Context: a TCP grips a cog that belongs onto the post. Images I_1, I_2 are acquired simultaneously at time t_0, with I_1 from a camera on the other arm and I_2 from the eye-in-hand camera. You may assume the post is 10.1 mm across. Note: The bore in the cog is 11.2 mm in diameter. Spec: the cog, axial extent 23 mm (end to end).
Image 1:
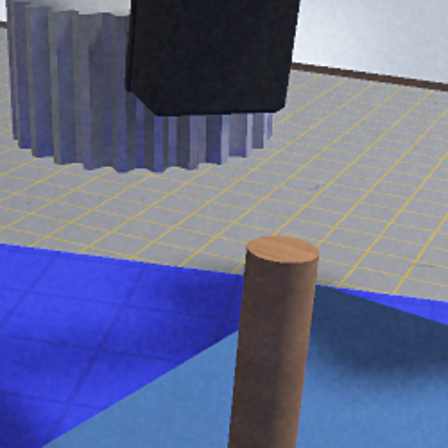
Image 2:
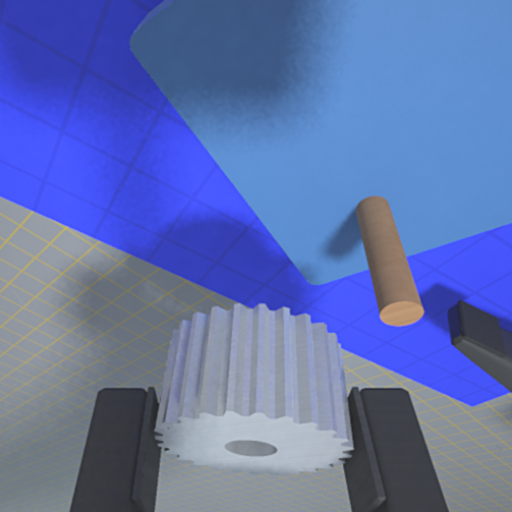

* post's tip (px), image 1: (282, 248)
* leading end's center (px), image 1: (142, 130)
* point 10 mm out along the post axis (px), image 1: (290, 180)
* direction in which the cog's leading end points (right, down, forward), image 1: [0.01, 0.92, 0.38]
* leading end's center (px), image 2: (254, 350)
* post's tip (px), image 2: (401, 314)
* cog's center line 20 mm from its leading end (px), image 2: (251, 435)
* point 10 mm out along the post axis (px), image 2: (411, 350)
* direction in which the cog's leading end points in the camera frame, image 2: [0.08, -0.73, 0.68]
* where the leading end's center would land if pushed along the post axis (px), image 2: (255, 325)
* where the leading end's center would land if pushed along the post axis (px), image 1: (140, 175)
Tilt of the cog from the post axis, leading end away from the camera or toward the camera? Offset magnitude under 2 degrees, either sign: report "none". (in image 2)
toward
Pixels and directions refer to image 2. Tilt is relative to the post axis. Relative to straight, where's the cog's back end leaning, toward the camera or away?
It's leaning away from the camera.
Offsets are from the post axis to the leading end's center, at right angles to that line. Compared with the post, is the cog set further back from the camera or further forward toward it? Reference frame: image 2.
Further back
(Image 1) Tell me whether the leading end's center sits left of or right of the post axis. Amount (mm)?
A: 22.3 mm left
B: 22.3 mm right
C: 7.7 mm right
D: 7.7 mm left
A
